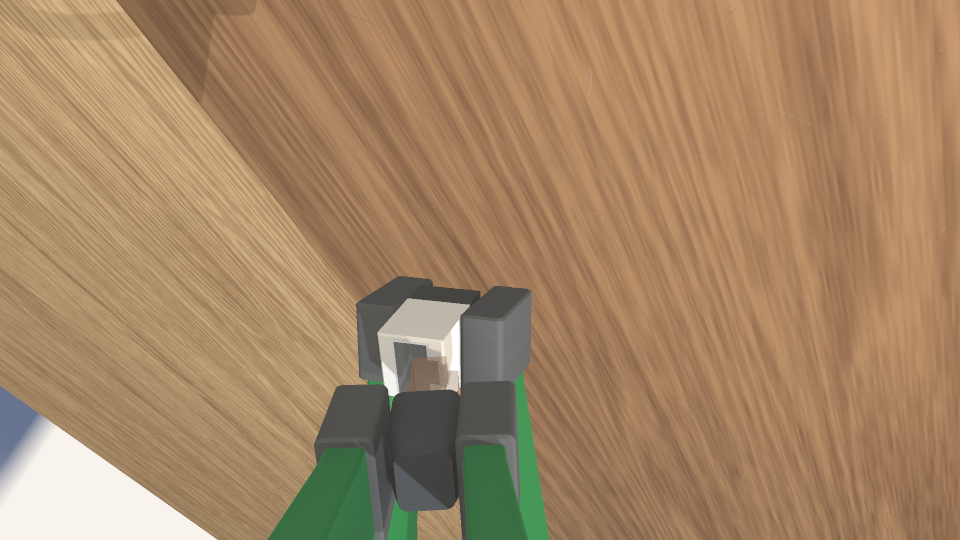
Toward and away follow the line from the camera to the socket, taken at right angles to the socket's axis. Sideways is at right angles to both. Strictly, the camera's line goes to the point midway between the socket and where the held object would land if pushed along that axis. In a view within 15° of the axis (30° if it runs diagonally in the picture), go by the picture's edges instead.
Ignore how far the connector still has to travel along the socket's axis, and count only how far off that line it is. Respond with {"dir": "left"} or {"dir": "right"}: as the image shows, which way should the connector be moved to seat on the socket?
{"dir": "left"}
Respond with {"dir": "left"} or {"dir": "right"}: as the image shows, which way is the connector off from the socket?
{"dir": "right"}
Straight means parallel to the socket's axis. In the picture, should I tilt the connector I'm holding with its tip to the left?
No
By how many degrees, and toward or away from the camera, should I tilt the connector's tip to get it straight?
14 degrees, toward the camera.
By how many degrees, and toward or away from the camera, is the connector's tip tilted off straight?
14 degrees, away from the camera.
